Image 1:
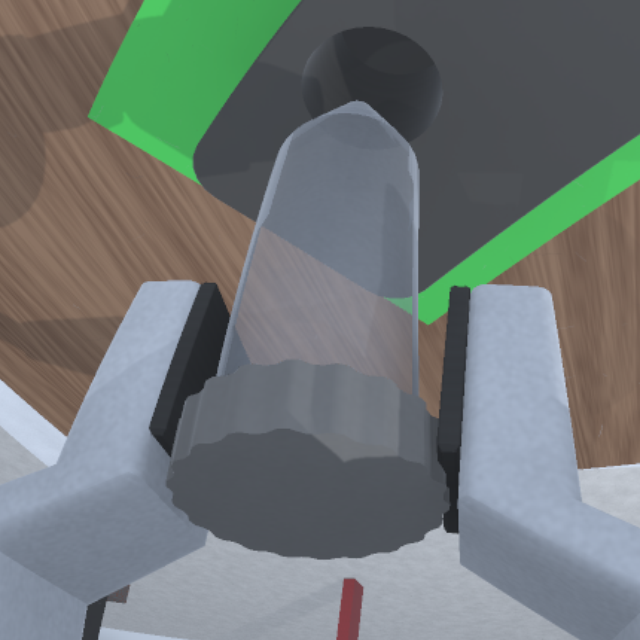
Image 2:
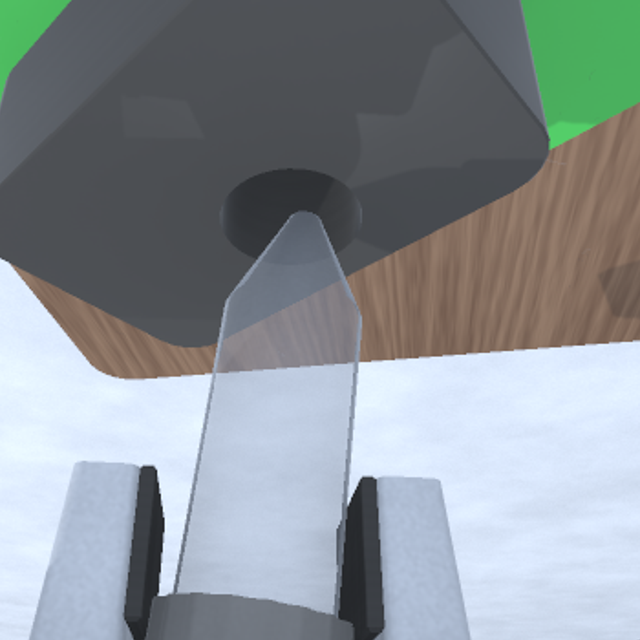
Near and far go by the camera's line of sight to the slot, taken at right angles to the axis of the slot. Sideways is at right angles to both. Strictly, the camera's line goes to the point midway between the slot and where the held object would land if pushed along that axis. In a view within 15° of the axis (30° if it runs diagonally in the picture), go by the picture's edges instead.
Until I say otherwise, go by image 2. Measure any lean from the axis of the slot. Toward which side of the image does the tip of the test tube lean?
Right

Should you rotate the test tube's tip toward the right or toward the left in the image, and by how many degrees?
Toward the left, 6°

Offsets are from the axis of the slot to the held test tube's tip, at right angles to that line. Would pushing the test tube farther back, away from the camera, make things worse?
No

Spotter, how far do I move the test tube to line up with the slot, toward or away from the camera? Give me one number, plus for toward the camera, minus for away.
-2.7 mm

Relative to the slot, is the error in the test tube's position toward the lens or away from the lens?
Toward the lens

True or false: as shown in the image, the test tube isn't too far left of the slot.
True

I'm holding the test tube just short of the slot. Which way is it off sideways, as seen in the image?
Right.

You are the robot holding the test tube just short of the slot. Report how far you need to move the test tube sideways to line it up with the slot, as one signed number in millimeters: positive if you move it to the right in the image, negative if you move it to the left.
-2.3 mm
